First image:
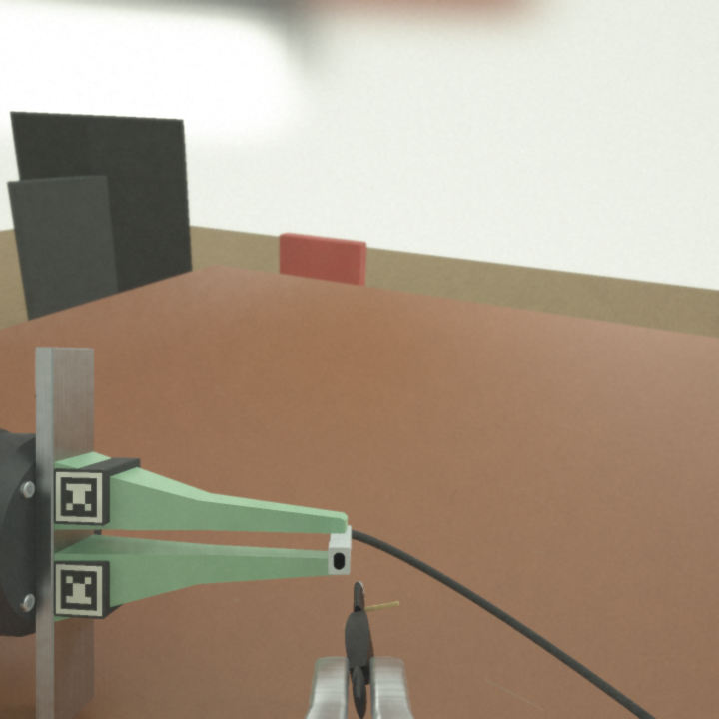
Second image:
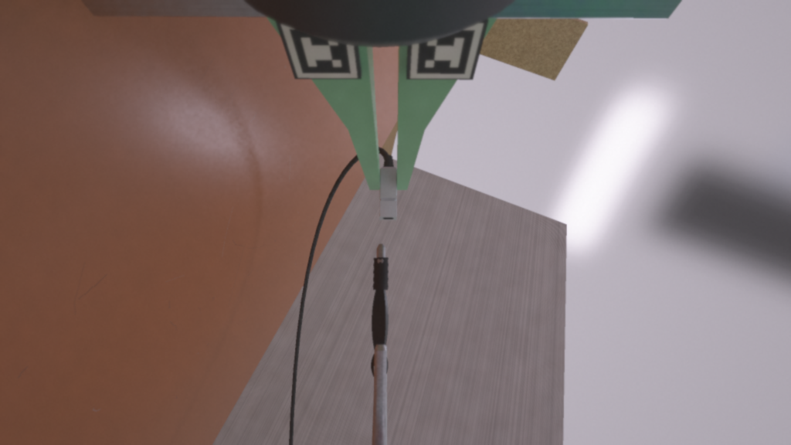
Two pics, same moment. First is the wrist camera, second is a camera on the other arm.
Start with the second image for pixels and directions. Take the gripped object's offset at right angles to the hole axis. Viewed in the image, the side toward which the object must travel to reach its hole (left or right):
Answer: Right

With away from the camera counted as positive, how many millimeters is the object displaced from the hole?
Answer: 5.8 mm

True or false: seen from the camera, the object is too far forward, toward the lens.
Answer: False

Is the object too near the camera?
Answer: No
